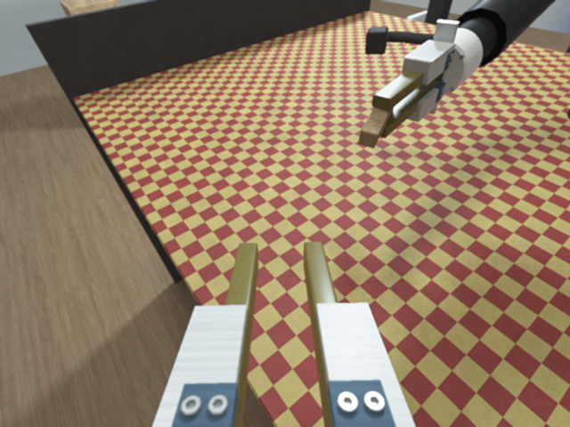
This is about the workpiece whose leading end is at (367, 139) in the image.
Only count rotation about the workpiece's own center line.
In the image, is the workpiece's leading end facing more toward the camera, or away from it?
Toward
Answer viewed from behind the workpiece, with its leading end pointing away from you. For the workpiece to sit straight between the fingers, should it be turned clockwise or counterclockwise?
Clockwise
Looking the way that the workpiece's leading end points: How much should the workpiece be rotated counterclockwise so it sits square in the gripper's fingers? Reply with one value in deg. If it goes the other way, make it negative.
-8
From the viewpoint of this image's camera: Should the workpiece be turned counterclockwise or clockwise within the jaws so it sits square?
Counterclockwise
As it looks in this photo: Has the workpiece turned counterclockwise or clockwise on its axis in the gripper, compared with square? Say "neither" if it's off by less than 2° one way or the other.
Clockwise
